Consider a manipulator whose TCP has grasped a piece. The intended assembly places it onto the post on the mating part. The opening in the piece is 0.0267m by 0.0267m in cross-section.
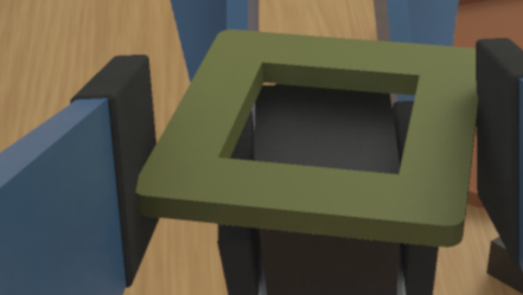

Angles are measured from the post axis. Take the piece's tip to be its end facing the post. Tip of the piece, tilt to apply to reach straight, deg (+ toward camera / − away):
-9°
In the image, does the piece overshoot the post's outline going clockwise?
Yes.
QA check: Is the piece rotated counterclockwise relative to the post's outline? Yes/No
No
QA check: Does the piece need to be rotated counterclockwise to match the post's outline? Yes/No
Yes
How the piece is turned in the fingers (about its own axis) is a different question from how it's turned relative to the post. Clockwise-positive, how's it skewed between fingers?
+13°
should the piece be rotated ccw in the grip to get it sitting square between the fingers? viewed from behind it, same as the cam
yes
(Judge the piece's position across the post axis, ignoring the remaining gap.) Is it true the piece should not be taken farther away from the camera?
No
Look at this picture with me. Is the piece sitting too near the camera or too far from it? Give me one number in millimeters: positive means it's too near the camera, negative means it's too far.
+5.8 mm
